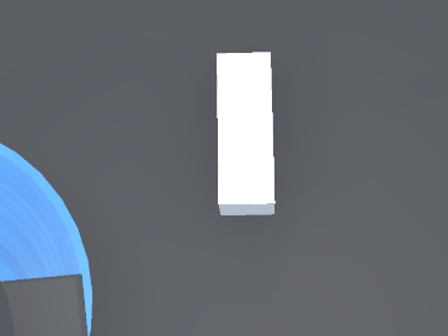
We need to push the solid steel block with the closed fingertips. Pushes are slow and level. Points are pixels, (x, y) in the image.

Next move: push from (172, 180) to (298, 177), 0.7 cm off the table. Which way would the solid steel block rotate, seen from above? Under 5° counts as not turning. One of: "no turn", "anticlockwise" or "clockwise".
anticlockwise
